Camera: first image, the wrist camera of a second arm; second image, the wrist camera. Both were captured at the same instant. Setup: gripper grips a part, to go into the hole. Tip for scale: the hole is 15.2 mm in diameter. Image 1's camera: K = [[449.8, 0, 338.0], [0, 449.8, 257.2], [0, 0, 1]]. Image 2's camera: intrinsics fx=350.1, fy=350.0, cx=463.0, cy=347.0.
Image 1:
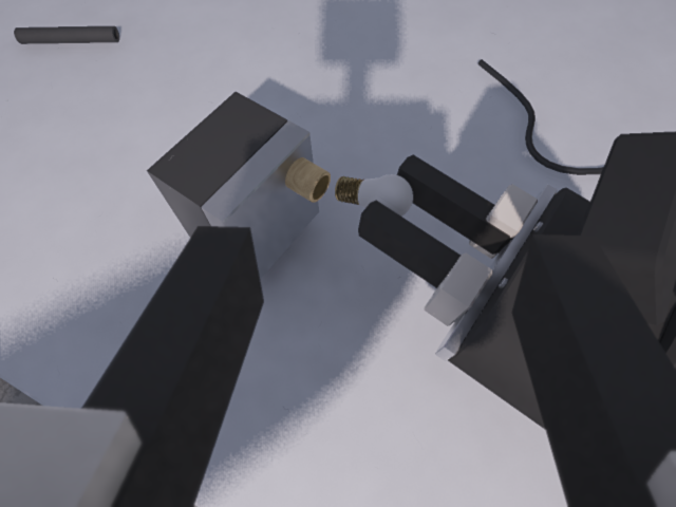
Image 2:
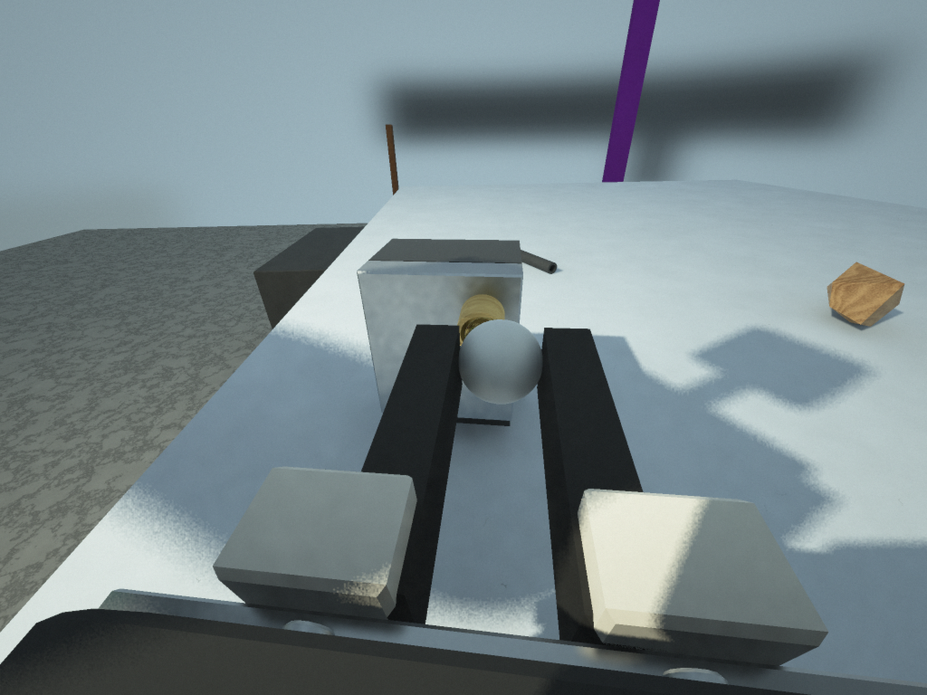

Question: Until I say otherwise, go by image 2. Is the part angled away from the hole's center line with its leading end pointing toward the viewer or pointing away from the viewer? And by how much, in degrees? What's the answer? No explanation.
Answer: 17° away
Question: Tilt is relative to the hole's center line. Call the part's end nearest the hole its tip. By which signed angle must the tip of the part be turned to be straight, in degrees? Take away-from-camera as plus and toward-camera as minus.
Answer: -17°
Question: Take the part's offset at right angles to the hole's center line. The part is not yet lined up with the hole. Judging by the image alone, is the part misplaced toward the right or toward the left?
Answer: Toward the right
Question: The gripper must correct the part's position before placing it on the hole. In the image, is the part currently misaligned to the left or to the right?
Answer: To the right
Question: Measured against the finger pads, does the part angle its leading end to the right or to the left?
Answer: Left
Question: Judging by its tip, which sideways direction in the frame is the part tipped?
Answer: Left
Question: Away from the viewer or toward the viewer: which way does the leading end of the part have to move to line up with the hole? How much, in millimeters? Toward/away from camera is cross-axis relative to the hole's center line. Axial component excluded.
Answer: 6.5 mm away
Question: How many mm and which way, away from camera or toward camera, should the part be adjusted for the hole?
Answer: 6.5 mm away from the camera.
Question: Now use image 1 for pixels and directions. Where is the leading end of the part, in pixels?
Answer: (340, 188)
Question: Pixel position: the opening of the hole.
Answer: (321, 187)
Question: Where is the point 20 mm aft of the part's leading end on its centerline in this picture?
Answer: (374, 194)
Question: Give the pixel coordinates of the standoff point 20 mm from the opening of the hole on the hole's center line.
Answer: (350, 205)
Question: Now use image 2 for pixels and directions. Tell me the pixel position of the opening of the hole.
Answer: (479, 334)
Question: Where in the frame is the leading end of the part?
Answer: (483, 335)
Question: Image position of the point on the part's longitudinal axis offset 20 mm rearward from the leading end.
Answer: (494, 352)
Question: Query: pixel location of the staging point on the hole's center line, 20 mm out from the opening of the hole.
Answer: (475, 363)
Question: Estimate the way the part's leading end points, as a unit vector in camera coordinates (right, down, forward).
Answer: [-0.10, -0.27, 0.96]
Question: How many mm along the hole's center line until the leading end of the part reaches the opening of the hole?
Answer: 12.0 mm
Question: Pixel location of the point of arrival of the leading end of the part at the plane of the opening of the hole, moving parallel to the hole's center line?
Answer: (485, 320)
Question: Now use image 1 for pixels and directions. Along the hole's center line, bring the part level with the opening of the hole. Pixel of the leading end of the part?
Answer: (322, 178)
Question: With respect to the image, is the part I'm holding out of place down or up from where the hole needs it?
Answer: up
